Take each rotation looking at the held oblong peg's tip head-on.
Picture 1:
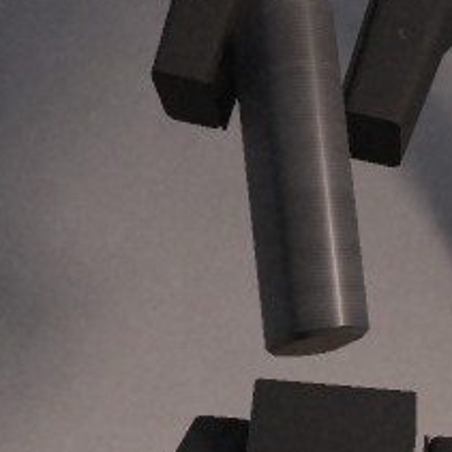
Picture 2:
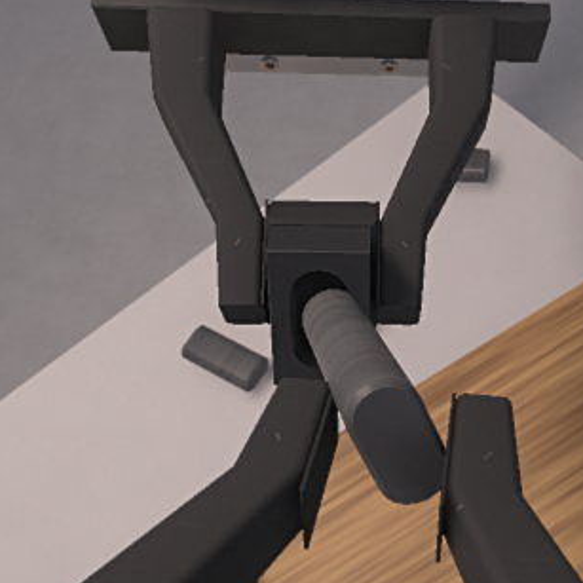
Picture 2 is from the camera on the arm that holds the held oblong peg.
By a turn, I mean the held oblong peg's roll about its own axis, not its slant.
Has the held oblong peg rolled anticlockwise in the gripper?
No
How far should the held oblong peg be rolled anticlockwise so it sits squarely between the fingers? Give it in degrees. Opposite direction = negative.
27.0
